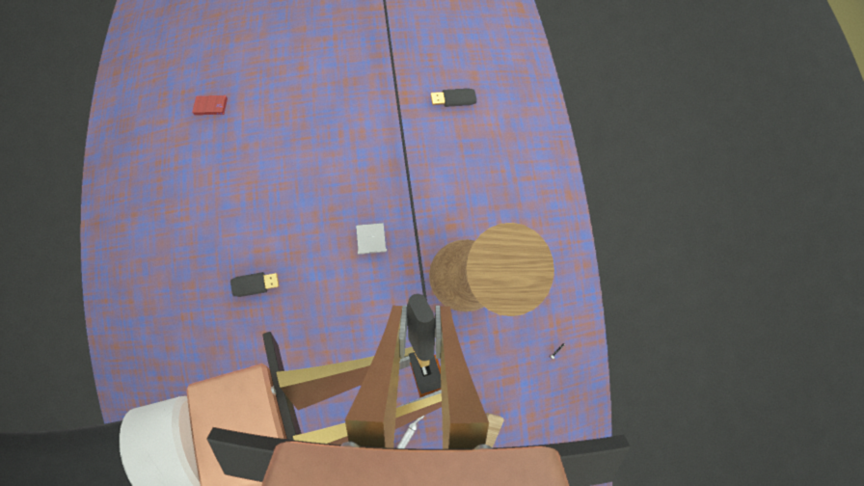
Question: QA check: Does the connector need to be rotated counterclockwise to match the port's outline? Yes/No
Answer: No
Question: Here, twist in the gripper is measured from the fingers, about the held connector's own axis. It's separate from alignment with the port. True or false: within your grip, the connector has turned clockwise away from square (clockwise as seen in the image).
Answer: False
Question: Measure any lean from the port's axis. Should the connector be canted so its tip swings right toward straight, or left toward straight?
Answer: Right
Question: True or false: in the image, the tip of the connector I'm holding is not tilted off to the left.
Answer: False
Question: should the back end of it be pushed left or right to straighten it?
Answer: left
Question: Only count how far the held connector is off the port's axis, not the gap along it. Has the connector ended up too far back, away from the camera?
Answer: No
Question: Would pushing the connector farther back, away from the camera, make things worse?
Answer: No
